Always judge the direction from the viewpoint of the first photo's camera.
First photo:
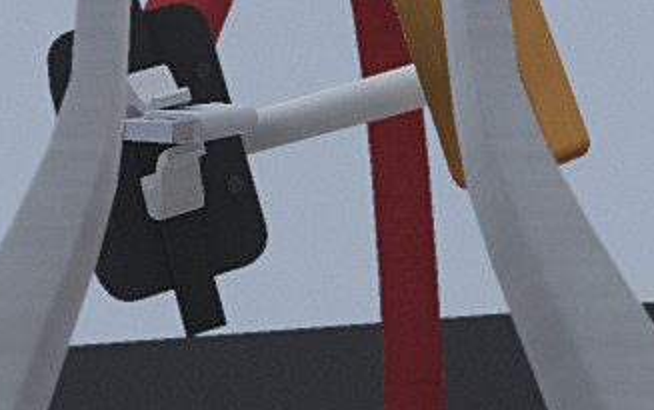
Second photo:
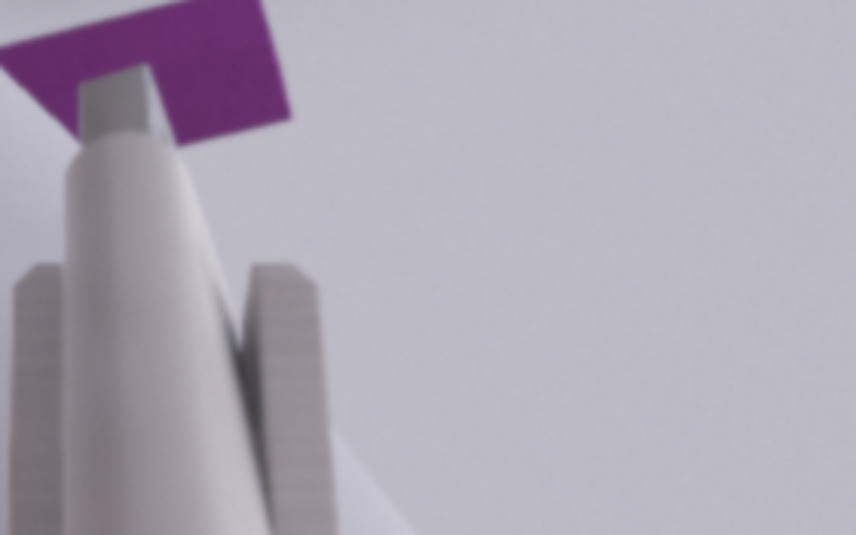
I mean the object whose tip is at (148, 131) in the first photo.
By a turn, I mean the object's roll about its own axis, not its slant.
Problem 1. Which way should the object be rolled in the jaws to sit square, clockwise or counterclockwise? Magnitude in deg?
18.7° counterclockwise
